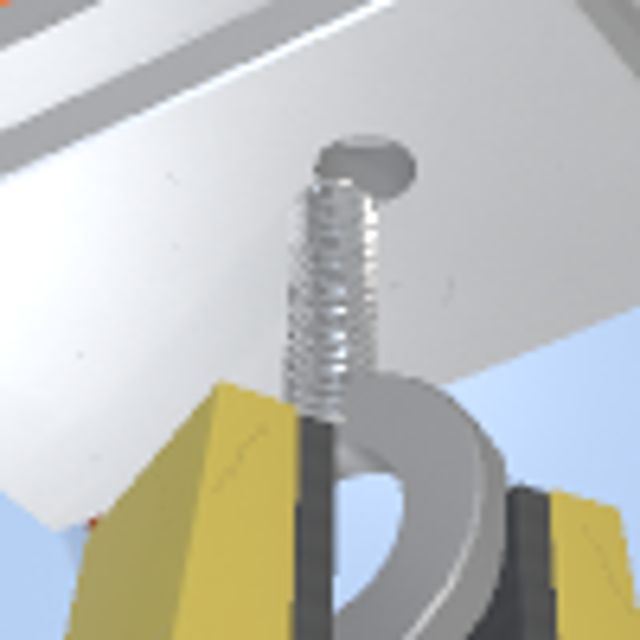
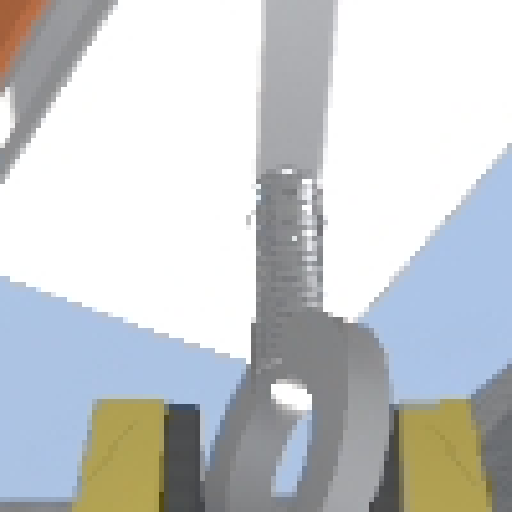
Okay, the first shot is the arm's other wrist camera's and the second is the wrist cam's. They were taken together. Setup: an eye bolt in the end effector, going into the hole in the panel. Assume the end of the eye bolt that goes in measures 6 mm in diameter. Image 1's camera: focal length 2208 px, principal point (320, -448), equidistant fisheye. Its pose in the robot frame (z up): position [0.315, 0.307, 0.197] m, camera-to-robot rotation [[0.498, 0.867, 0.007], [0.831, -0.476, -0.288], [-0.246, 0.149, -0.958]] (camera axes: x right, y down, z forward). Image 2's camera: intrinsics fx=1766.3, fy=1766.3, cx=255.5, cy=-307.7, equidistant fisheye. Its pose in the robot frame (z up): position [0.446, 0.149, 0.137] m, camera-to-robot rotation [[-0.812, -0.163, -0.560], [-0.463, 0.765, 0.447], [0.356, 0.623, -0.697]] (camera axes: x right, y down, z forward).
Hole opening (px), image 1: (365, 169)
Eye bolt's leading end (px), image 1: (335, 208)
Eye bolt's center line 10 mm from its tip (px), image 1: (332, 317)
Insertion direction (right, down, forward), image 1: [0.02, -0.50, 0.87]
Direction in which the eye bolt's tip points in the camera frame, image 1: [0.02, -0.49, 0.87]
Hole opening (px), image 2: (286, 221)
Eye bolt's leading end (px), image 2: (287, 189)
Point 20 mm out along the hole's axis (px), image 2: (285, 405)
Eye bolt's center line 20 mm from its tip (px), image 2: (289, 374)
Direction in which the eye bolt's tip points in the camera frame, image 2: [0.01, -0.50, 0.87]
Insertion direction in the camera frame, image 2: [0.02, -0.50, 0.87]
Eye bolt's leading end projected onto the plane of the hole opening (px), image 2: (287, 188)
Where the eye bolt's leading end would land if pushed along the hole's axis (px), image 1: (335, 206)
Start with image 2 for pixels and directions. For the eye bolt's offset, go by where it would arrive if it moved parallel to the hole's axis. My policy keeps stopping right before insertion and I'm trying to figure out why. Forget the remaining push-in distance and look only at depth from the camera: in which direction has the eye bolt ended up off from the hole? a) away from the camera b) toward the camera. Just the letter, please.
b
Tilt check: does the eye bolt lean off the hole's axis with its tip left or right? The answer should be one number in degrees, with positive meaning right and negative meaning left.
-1
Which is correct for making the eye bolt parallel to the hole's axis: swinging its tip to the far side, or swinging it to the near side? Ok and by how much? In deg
0°
